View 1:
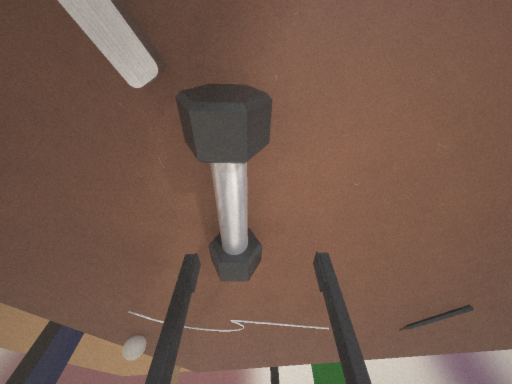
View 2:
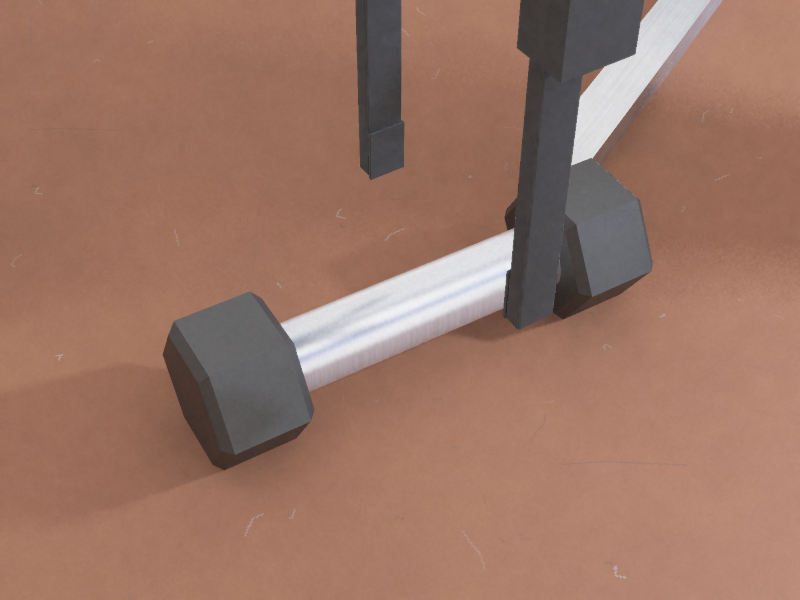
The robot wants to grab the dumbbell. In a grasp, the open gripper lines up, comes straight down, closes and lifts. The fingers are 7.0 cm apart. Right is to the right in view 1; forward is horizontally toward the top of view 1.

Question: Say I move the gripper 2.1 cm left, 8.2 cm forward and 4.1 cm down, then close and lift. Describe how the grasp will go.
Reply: It slips out of the fingers as they lift.

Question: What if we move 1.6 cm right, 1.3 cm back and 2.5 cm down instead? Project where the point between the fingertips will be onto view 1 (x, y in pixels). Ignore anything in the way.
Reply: [277, 238]

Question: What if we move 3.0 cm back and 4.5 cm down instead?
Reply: [256, 231]

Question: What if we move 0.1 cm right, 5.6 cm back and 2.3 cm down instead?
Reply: [257, 269]

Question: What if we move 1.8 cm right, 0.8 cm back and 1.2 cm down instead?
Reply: [282, 247]

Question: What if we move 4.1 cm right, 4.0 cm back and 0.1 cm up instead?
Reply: [312, 288]

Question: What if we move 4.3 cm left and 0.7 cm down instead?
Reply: [188, 248]

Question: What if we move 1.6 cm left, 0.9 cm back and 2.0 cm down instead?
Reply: [234, 240]
